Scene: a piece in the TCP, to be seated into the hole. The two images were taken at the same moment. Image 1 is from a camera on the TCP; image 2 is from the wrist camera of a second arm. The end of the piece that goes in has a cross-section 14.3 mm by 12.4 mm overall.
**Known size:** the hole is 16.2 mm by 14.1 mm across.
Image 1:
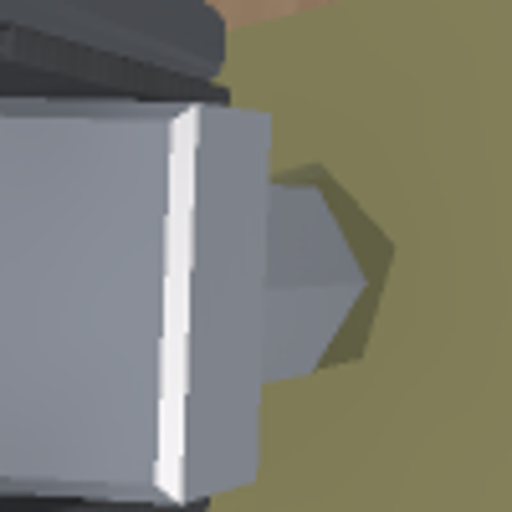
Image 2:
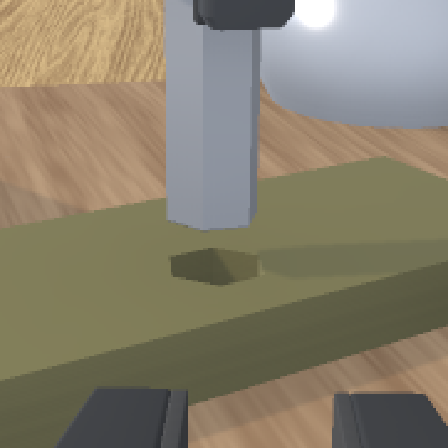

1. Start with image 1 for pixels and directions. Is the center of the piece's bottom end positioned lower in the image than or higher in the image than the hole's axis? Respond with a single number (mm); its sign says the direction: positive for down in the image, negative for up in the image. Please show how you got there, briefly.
Leading end at [263, 278], hole at [285, 273]
Gap along the axis ≈ 7.8 mm
Pushed straight in, it lands at [293, 279]
Its miss has a component of 6.1 px down in the image
Scale that way ≈ 14.39 px/mm
Offset = 6.1 / 14.39 = 0.4 mm
So: 0.4

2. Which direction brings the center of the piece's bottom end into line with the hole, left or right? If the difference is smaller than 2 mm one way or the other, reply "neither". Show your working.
Leading end at [263, 278], hole at [285, 273]
Gap along the axis ≈ 7.8 mm
Pushed straight in, it lands at [293, 279]
Its miss has a component of 8.0 px right
Scale that way ≈ 13.93 px/mm
Offset = 8.0 / 13.93 = 0.6 mm
So: neither

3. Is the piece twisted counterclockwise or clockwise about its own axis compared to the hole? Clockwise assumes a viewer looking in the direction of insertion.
Clockwise

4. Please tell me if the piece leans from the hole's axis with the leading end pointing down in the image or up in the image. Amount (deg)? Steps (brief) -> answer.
Leading end at [263, 278]
30 mm back along its center line: [118, 287]
If it were straight, that would be at [123, 273]
The difference has a component of 14.3 px down in the image
At about 17.61 px/mm, that's 14.3 / 17.61 = 0.8 mm
Its tail end leans asin(0.8 / 30) = 2° that way, so its leading end points up in the image
So: 2° up

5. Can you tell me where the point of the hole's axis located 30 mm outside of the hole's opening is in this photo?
[155, 267]

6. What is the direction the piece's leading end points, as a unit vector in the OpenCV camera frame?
[0.17, 0.06, 0.98]

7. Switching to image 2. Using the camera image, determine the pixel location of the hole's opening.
[216, 265]

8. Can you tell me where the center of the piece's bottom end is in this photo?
[212, 217]

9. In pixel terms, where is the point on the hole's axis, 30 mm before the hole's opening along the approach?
[218, 70]

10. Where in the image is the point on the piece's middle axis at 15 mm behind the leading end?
[213, 118]

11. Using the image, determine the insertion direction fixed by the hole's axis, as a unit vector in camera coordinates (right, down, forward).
[-0.05, 0.90, 0.43]

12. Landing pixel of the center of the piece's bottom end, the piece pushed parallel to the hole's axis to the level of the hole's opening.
[212, 265]

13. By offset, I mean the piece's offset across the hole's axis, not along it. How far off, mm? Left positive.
0.7 mm

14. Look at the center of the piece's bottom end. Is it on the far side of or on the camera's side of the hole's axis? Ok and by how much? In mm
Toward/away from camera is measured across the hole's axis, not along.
0.2 mm to the far side
